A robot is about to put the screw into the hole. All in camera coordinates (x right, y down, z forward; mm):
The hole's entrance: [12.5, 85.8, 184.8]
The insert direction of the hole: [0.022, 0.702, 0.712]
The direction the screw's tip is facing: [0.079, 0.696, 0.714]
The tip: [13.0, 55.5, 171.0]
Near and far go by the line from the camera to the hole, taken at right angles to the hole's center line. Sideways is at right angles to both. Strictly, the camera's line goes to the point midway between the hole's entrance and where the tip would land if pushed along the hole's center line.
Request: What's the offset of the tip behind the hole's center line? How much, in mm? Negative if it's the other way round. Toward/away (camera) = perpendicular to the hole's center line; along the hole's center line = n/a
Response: 11.9
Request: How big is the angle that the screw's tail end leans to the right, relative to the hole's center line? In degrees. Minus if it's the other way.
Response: -3
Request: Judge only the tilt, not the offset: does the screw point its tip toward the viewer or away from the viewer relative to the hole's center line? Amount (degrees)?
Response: 1 degree away
